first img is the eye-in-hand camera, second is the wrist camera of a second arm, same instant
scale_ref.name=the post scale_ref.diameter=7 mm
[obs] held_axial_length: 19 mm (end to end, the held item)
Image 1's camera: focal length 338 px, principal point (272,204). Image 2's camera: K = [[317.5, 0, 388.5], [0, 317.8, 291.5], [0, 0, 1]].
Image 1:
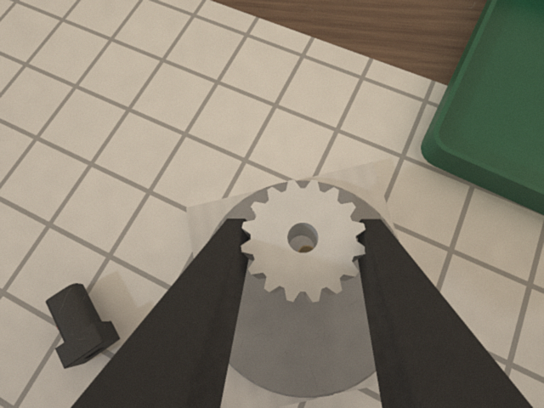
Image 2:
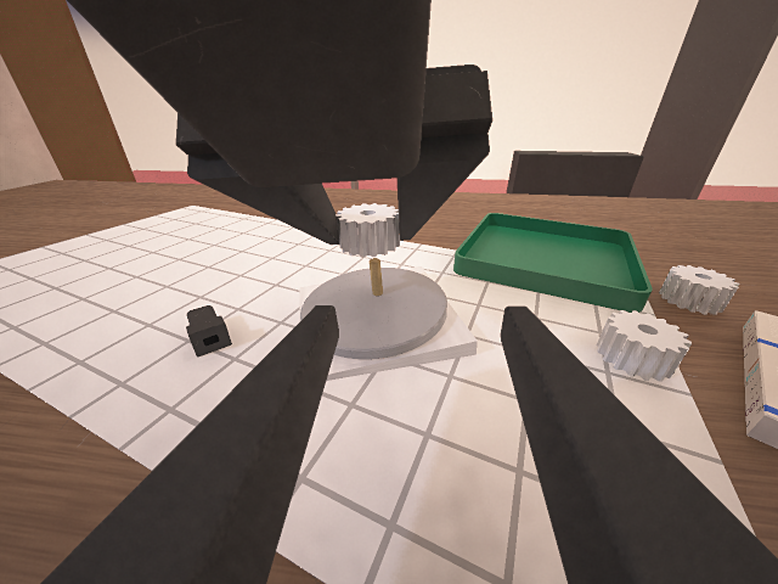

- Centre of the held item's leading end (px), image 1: (301,248)
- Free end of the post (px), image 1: (306,254)
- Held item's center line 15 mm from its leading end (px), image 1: (302,240)
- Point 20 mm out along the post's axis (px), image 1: (306,245)
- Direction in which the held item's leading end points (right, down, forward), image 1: [0.06, 0.28, 0.96]
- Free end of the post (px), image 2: (374,260)
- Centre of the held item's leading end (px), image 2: (369,244)
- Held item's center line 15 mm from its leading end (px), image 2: (368,220)
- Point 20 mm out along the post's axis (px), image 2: (371,228)
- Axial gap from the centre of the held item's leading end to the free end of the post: 10 mm
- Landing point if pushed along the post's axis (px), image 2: (371,259)
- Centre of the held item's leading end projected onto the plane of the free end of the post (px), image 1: (301,252)
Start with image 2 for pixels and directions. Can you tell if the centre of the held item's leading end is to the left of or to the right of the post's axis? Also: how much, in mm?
Left, 2 mm
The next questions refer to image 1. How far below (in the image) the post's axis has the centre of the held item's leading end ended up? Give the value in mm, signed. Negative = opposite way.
-1
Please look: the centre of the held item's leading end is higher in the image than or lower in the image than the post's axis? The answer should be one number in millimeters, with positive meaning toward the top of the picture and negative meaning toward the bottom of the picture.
1
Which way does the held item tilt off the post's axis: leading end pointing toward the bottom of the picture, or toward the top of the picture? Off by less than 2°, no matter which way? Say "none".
none
